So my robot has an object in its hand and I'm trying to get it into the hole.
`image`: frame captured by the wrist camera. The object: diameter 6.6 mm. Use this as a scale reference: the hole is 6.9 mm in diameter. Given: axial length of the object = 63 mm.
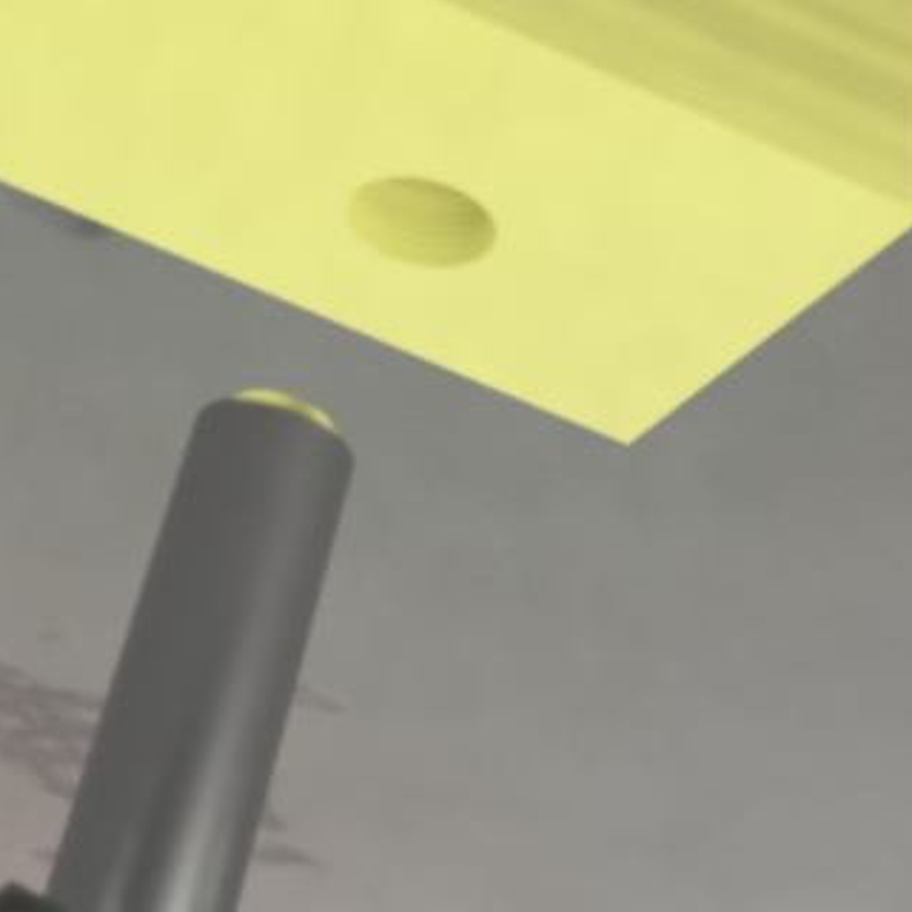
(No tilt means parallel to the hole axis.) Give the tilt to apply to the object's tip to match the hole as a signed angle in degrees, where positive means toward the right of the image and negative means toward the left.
-3°

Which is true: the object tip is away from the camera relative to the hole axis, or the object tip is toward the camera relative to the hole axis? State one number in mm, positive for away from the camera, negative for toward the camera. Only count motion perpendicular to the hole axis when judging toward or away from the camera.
-3.3

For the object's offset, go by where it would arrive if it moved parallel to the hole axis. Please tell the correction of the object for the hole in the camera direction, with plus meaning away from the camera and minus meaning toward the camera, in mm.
+3.3 mm
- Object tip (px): (280, 421)
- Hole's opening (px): (420, 223)
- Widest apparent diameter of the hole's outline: 154 px
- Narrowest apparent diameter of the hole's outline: 86 px
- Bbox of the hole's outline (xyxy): [344, 176, 496, 267]
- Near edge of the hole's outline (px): (430, 179)

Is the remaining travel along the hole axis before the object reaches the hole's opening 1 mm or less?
No
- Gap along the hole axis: 13.1 mm
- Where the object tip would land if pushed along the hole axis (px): (339, 161)
